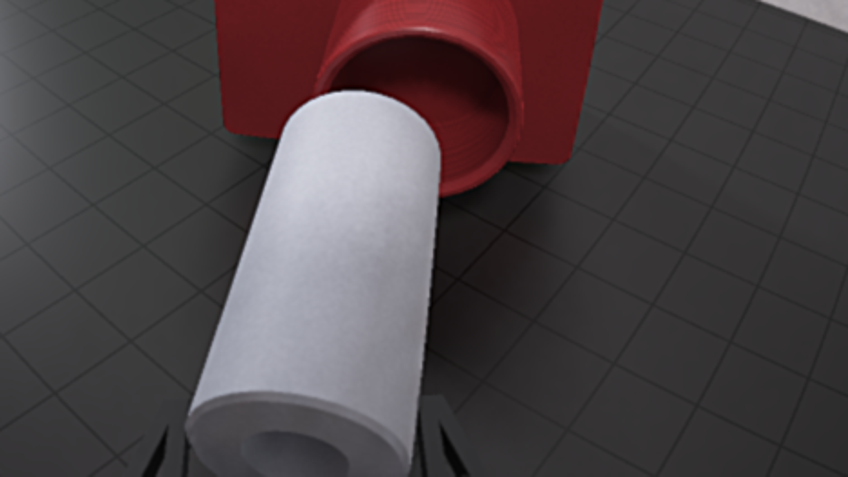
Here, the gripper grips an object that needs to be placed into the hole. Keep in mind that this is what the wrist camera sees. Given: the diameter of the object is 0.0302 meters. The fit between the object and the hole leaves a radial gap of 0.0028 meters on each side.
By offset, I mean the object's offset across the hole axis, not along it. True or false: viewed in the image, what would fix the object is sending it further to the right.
True
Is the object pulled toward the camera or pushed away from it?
pushed
